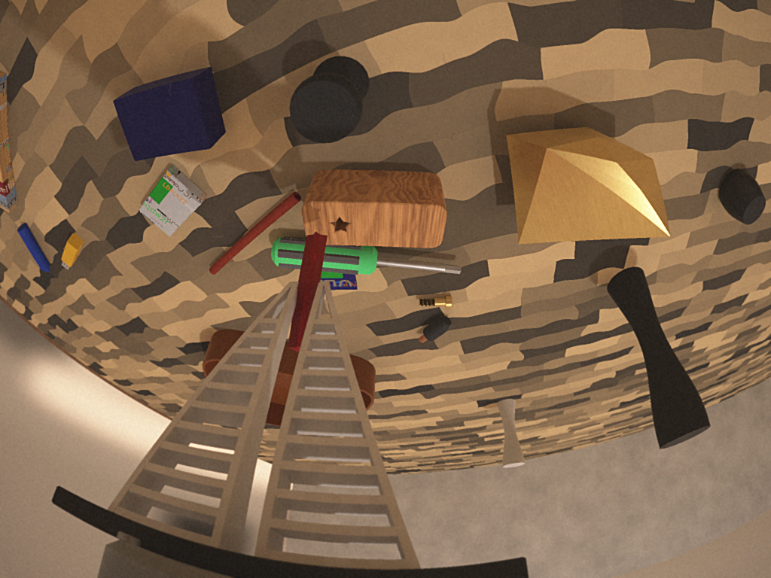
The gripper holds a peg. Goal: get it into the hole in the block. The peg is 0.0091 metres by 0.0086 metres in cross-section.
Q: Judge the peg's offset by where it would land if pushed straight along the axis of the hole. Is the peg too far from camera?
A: No

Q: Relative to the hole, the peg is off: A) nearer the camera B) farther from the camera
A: A

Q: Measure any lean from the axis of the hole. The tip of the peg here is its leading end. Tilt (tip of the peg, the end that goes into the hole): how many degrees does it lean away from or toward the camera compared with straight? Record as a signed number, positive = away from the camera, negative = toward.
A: -17°

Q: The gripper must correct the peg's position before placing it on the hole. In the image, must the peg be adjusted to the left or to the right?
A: To the right

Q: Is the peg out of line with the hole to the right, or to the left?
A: left
